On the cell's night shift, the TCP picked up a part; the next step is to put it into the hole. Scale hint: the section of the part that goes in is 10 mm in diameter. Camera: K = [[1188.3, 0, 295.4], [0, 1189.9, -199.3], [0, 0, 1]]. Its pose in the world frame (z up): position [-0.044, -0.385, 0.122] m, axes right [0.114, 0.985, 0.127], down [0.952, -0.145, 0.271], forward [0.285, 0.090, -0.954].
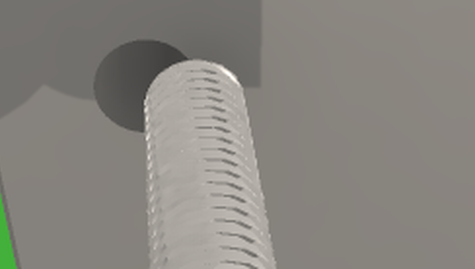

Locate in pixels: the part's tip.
[194, 101]

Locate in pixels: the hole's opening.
[146, 86]

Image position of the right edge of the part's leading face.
[242, 102]

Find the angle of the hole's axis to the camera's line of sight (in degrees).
29.9

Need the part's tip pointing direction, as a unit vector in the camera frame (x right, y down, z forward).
[-0.14, -0.30, 0.94]

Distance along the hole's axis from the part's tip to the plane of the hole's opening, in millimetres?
3.4 mm

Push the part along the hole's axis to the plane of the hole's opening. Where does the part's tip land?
[195, 84]

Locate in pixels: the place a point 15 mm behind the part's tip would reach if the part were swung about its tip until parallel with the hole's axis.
[189, 193]

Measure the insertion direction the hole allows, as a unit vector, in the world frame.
[0.00, 0.07, -1.00]

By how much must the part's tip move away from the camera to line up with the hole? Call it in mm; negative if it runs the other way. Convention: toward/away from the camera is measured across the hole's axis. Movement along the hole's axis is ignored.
0.7

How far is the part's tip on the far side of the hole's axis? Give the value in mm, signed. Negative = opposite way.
-0.7

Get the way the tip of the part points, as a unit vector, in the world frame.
[-0.04, -0.01, -1.00]

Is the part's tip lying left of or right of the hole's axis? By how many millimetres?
4.9 mm right

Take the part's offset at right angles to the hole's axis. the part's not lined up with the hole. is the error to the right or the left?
to the right

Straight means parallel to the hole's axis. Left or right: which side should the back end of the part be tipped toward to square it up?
Left

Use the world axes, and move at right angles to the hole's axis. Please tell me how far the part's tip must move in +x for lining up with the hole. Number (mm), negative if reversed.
-0.4

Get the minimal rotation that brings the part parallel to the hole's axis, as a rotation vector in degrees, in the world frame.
[5, -2, 0]
